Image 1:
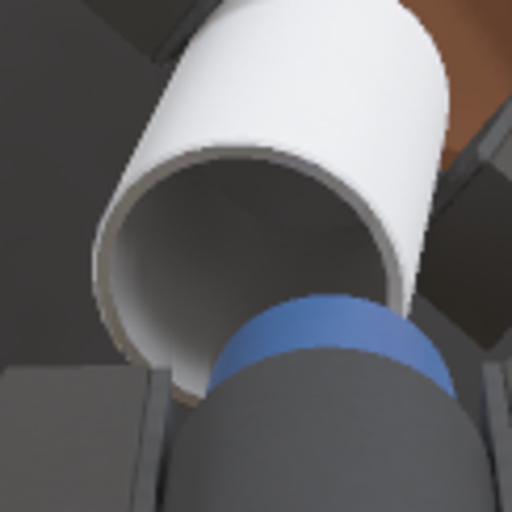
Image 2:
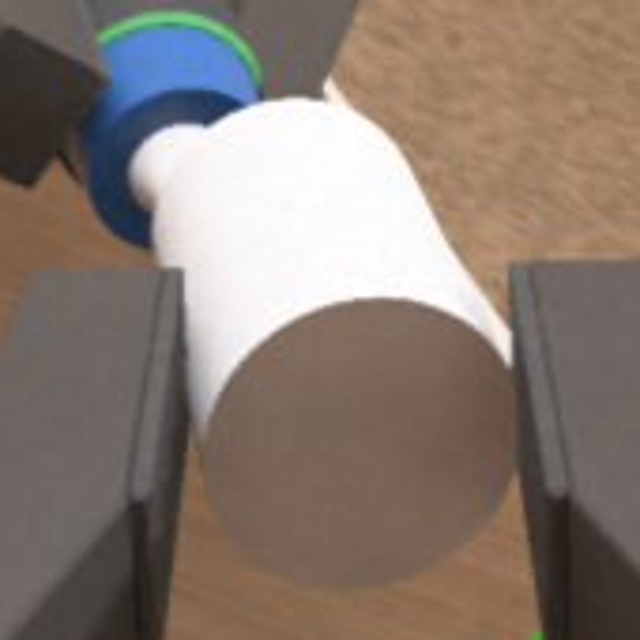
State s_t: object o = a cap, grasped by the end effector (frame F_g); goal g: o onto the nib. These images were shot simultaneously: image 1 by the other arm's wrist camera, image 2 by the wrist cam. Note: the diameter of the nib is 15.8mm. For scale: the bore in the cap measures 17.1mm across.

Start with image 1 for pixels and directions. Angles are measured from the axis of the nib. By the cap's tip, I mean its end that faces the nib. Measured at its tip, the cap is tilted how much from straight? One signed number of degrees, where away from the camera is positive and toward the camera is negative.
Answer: +2°

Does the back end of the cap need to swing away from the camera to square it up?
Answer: Yes

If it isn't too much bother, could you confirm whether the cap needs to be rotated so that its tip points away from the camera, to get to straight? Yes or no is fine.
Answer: No

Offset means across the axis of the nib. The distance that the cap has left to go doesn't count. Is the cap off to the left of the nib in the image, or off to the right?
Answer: It's off to the left.

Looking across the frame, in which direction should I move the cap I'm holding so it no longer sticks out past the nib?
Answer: To the right.

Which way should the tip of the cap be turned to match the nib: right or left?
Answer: Right

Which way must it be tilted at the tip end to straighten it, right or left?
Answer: right

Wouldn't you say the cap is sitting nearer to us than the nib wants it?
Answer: Yes

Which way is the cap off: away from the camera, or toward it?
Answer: toward

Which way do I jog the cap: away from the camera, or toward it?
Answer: away
